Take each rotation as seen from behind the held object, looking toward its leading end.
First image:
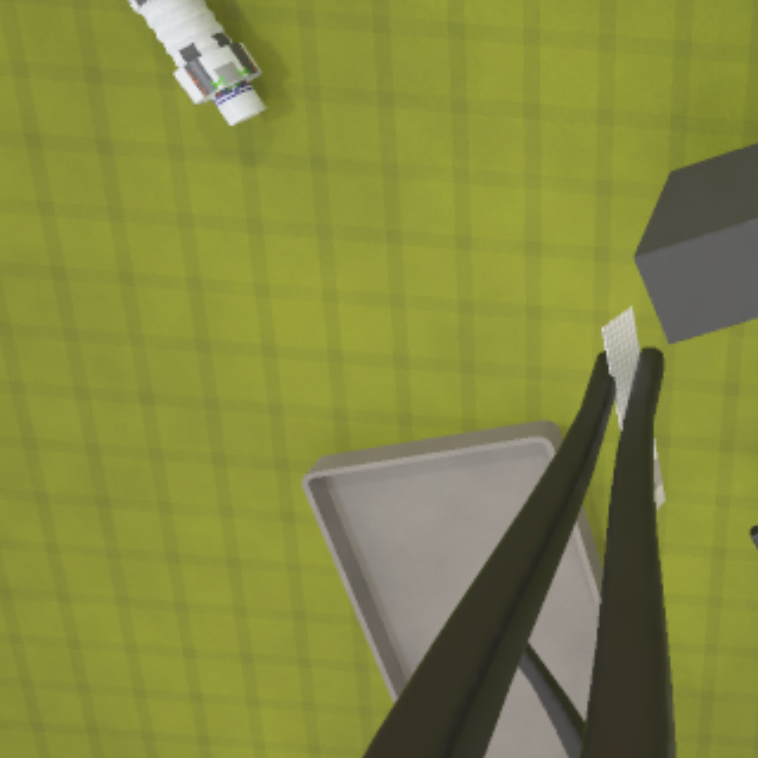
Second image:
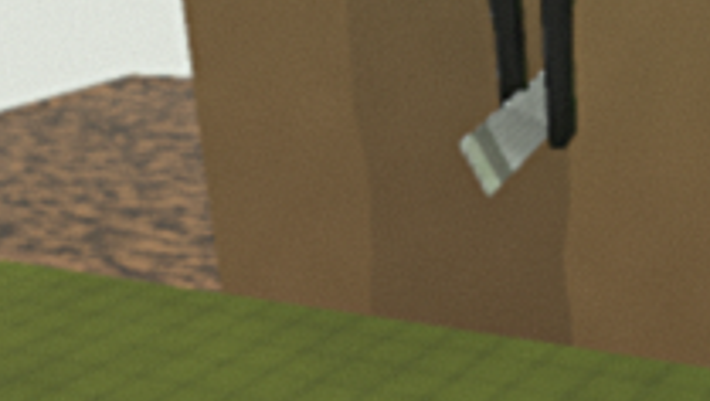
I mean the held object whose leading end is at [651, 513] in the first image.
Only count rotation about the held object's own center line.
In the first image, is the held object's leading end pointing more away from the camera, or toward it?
Away

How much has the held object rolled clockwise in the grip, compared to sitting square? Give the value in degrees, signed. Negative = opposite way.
28

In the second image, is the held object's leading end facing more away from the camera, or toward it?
Toward
